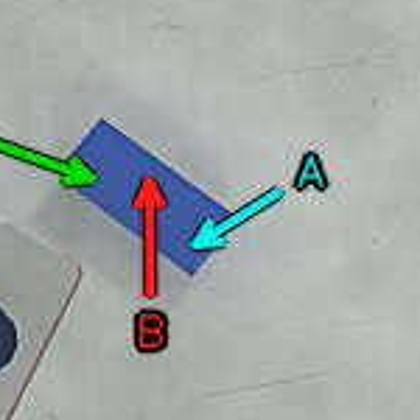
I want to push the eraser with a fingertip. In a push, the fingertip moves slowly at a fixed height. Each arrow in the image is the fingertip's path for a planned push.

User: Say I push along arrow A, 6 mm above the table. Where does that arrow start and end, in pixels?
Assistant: From (277, 192) to (196, 244)

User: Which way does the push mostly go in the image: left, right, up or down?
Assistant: left

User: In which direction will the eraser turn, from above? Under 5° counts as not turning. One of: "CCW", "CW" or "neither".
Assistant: CW
